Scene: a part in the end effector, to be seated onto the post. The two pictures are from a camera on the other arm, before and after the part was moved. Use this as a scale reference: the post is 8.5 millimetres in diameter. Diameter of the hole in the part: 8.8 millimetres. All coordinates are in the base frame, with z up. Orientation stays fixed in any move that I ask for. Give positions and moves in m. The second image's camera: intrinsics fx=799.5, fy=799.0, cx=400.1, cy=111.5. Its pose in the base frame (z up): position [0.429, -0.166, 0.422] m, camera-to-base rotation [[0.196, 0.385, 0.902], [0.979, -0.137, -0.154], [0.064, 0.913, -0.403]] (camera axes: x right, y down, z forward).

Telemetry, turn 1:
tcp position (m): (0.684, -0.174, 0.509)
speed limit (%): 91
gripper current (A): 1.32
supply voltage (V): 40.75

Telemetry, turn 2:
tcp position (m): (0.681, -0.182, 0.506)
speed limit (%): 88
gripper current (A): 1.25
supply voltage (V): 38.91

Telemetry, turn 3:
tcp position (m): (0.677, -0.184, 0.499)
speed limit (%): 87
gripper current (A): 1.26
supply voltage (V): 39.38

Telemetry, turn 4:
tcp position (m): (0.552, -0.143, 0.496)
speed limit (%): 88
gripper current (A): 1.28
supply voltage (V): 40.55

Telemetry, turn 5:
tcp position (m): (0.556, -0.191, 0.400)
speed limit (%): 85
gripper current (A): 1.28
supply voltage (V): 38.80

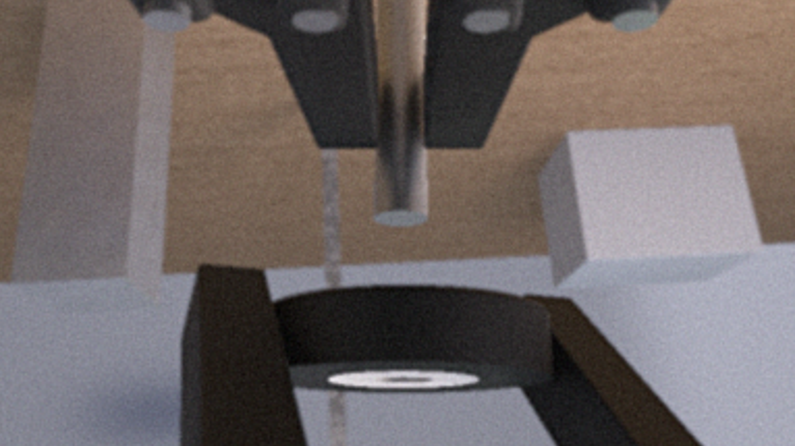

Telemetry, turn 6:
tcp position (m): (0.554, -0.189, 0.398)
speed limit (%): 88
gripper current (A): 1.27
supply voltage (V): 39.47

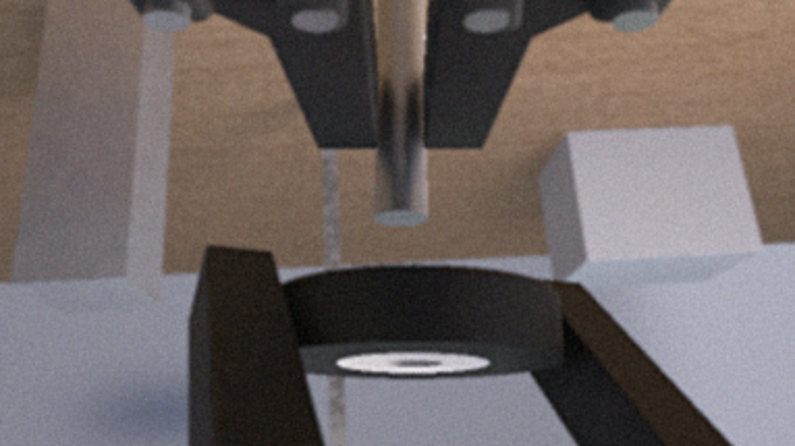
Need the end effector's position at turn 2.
(0.681, -0.182, 0.506)
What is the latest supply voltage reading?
39.47 V
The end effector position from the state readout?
(0.554, -0.189, 0.398)
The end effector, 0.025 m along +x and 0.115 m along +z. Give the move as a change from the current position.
(0.025, 0.000, 0.115)
